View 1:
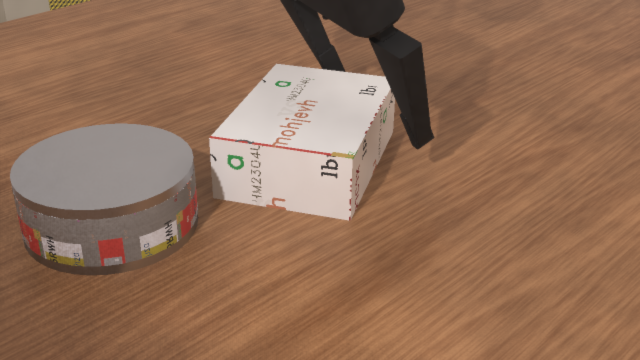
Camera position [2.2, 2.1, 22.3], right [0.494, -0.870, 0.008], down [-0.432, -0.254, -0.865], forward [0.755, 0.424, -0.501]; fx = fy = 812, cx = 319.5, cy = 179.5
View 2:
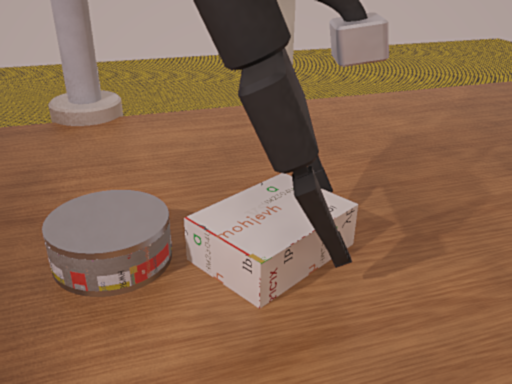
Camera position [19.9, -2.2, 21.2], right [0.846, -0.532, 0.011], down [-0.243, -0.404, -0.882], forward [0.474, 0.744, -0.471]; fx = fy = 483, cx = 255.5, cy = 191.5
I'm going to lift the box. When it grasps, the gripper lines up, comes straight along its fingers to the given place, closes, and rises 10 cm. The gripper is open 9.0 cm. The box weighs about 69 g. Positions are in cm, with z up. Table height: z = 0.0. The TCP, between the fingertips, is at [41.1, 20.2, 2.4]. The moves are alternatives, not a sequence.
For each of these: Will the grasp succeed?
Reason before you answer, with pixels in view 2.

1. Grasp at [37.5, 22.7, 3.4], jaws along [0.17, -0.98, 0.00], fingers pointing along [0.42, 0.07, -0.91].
Open fingertips: [234, 188] and [320, 235]
Their height above the table: 3.4 cm
Way in: clear.
The fingers overlap it by 0.4 cm from their tips.
Width at the pads: 7.4 cm
Once gripped, the pads press on it about 5° from head-on.
Weight: about 69 g
Center of mass: [272, 231]
The pads can hold that.
Answer: Yes.

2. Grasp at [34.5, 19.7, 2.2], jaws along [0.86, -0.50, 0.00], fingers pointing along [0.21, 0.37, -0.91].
Open fingertips: [194, 257] and [329, 255]
Their height above the table: 2.2 cm
Way in: clear.
The fingers overlap it by 1.7 cm from their tips.
They meet a corner or a slope.
That's too steep for friction to hold.
Answer: No.

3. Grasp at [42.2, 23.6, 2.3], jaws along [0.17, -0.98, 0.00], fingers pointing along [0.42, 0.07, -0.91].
Open fingertips: [277, 182] and [363, 224]
Their height above the table: 2.3 cm
Way in: clear.
The fingers overlap it by 1.5 cm from their tips.
Width at the pads: 7.4 cm
Once gripped, the pads press on it head-on.
Weight: about 69 g
Center of mass: [272, 231]
The pads can hold that.
Answer: Yes.
